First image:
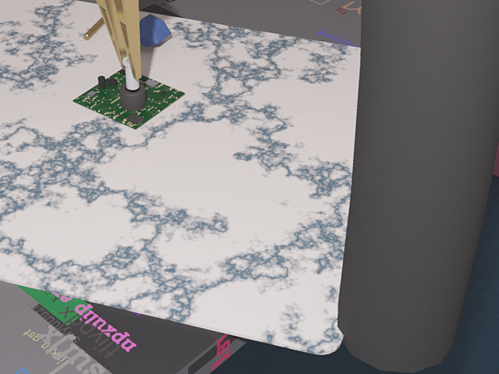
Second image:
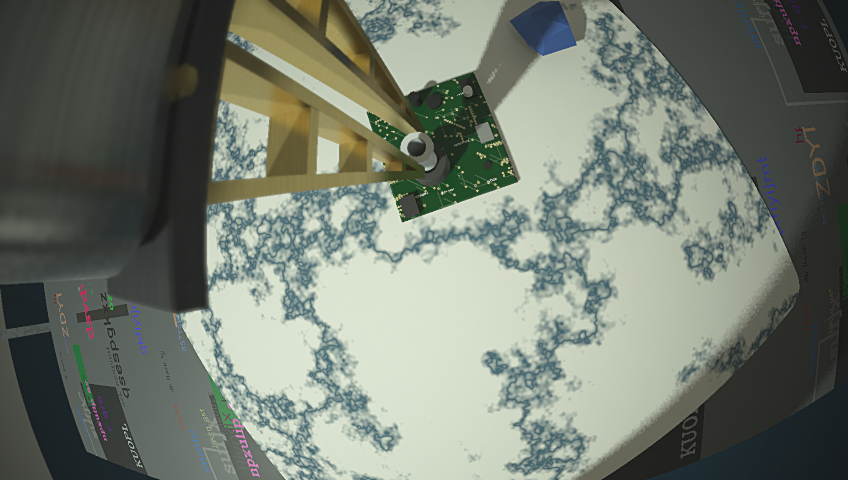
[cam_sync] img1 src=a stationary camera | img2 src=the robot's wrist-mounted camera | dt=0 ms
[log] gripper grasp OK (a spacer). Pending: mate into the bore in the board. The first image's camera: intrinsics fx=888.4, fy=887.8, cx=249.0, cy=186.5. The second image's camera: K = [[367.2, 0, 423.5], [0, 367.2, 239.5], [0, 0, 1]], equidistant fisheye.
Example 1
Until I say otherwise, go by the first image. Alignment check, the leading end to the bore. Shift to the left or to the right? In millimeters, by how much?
0.4 mm left

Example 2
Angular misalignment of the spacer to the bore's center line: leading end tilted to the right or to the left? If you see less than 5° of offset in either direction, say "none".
none

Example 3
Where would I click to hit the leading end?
(132, 86)

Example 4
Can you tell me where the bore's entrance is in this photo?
(132, 88)

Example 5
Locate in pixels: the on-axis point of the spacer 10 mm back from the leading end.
(132, 74)

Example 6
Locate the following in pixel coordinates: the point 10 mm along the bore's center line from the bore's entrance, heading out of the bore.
(131, 76)

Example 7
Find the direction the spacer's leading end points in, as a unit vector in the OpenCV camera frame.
[-0.03, 0.78, 0.63]

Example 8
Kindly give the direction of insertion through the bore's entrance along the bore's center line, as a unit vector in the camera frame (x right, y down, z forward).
[-0.03, 0.78, 0.63]

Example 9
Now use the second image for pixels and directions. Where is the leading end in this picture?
(426, 160)

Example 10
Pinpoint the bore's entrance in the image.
(425, 160)

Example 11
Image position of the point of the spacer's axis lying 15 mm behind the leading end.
(420, 151)

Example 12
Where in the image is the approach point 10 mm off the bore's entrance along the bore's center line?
(421, 155)

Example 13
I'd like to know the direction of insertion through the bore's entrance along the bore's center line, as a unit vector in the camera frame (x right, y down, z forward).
[0.17, 0.01, 0.98]

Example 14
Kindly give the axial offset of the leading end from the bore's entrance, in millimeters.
1.4

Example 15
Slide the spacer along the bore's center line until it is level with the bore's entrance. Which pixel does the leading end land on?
(426, 160)

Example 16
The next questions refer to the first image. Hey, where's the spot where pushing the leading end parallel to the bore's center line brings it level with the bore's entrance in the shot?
(132, 87)
